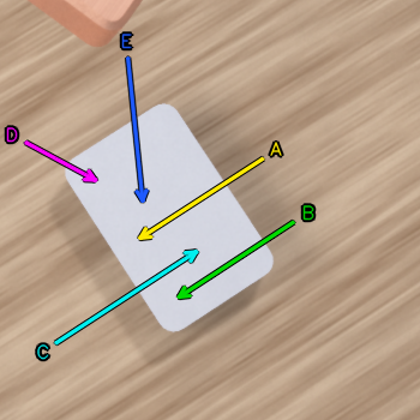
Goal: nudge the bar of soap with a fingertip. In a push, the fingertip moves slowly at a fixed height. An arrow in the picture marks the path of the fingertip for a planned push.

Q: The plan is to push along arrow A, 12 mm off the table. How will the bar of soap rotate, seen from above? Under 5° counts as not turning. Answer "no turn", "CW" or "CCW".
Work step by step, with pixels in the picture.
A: The push goes from (262, 158) to (140, 238).
In the picture, it goes mostly left.
The center of mass is at (168, 219).
The push's line passes through the center of mass.
Pushing left, through the center of mass, slides it with almost no turn.
Answer: no turn
